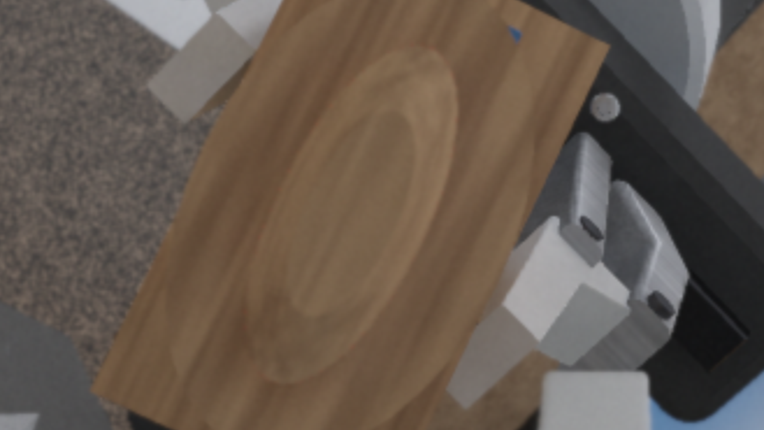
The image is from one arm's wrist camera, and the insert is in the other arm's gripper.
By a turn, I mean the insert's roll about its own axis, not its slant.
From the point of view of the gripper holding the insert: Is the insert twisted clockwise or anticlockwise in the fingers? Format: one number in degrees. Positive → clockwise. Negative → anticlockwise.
20
